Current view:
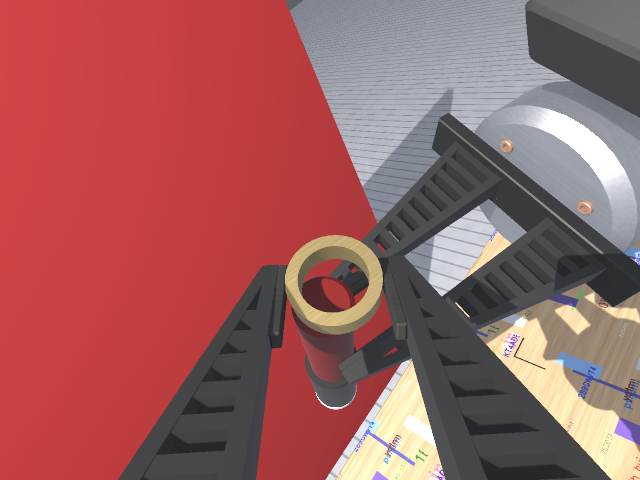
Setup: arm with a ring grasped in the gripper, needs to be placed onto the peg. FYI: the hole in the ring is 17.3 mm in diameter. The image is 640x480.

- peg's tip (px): (323,303)
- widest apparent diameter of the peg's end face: 54 px
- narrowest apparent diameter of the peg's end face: 51 px
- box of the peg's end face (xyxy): [296, 279, 350, 330]
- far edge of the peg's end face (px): (320,279)
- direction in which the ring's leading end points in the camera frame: [0.11, 0.48, 0.87]
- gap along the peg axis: 1.5 mm
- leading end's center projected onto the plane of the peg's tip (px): (335,291)

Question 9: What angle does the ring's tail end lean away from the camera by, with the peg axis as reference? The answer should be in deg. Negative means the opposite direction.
0

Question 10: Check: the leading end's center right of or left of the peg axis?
right

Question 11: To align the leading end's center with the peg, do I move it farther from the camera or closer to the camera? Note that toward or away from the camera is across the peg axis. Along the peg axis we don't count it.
closer

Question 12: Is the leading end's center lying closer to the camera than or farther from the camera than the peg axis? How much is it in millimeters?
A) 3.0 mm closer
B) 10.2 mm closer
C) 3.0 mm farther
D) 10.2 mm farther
C

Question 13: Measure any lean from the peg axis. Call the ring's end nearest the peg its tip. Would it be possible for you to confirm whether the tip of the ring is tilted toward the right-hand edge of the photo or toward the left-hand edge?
It is tilted toward the right-hand edge.

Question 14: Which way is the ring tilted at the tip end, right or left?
Right
